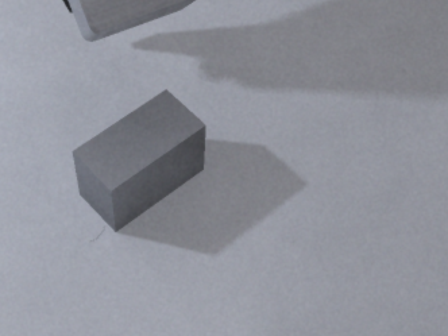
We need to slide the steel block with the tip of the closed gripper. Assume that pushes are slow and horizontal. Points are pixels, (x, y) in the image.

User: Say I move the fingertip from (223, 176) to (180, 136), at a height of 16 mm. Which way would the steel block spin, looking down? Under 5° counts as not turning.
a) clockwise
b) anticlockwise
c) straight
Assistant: b
